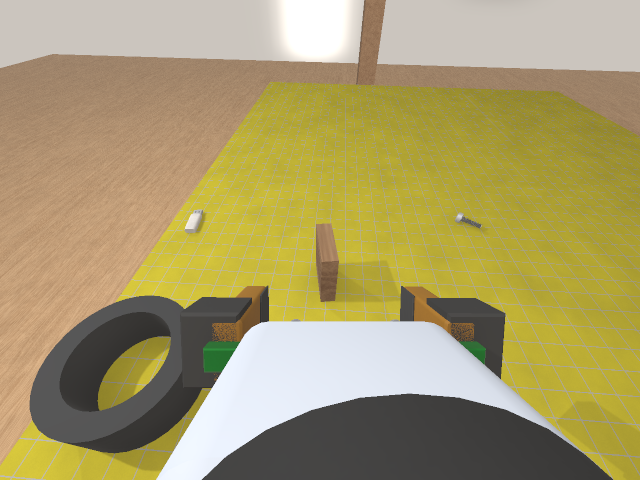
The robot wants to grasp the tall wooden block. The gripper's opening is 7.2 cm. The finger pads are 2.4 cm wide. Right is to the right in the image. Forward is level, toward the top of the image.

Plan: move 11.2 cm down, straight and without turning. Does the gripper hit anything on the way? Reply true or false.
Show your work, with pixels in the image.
Path of the gripper's tip: [334, 307] to [327, 376]
Height above the table: 13.3 cm to 2.0 cm
Nothing is in the way.
Answer: false

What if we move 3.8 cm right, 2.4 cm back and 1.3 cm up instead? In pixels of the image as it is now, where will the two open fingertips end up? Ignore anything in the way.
[342, 338] and [501, 339]

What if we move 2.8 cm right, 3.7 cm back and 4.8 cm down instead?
[319, 407] and [444, 407]

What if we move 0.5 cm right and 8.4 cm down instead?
[288, 364] and [381, 364]

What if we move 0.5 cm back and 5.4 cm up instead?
[249, 245] and [432, 246]
